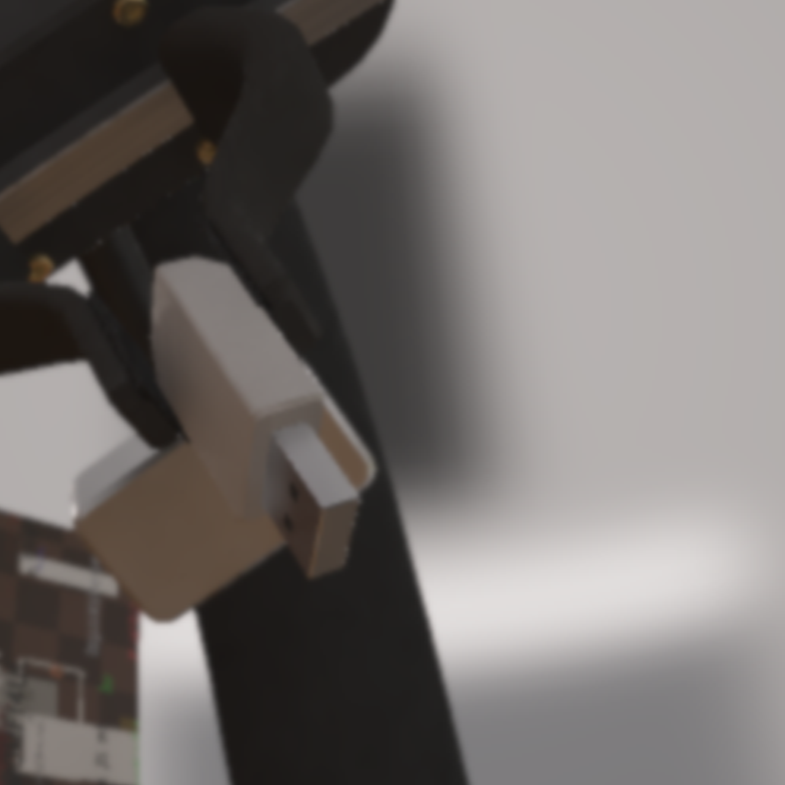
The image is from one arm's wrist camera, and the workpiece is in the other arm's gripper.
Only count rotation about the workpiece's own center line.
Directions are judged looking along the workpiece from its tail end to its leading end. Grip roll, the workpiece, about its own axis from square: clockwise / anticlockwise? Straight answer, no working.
Anticlockwise
